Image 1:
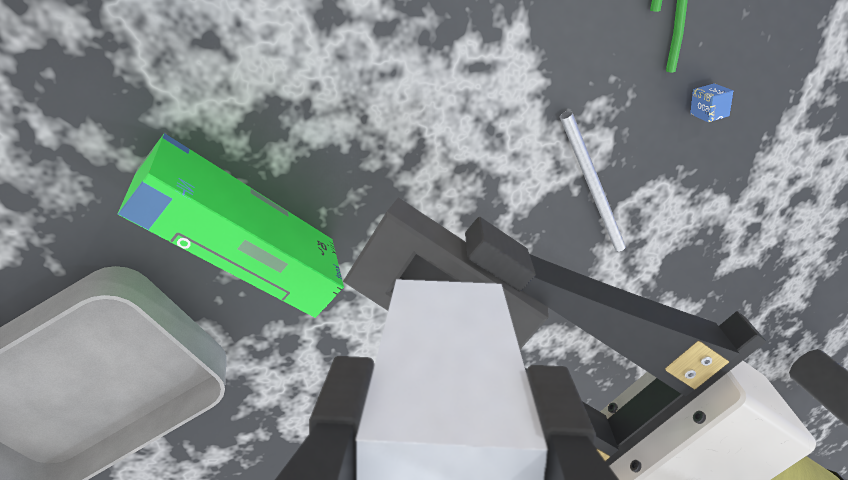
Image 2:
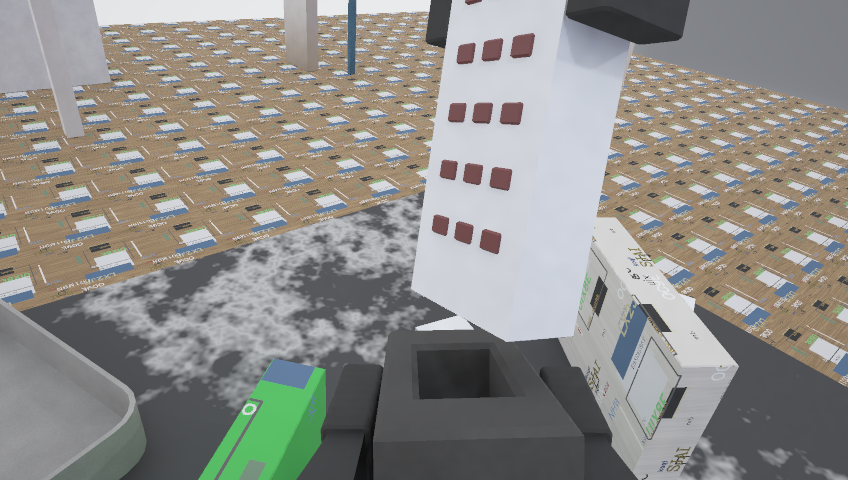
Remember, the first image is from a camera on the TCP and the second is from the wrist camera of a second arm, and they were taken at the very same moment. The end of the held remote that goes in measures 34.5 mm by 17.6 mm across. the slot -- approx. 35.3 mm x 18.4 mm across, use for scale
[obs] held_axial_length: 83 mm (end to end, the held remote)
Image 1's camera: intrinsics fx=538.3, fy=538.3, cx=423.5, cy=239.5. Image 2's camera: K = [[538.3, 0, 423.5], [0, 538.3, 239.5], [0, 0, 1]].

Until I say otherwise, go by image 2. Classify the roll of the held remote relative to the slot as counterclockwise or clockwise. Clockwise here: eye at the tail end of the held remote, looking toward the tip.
counterclockwise
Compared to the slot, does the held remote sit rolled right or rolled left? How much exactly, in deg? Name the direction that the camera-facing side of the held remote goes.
right, 31 degrees
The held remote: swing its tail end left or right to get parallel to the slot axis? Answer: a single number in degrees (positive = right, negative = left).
-9
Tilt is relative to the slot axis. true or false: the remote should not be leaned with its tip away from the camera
true
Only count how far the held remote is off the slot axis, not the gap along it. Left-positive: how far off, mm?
-6 mm
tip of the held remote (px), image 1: x=447, y=306
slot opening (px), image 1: x=443, y=301
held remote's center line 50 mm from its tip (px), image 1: x=448, y=387
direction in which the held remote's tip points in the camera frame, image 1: [0.04, -0.28, 0.96]
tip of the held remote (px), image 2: x=485, y=311
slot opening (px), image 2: x=459, y=366
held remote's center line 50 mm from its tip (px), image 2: x=524, y=75
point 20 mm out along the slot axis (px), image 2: x=458, y=275
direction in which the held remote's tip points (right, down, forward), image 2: [-0.14, 0.98, 0.15]
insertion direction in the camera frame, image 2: [0.02, 1.00, 0.07]
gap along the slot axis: 12 mm
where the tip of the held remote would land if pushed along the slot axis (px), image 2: x=485, y=365
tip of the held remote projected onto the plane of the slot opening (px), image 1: x=452, y=290
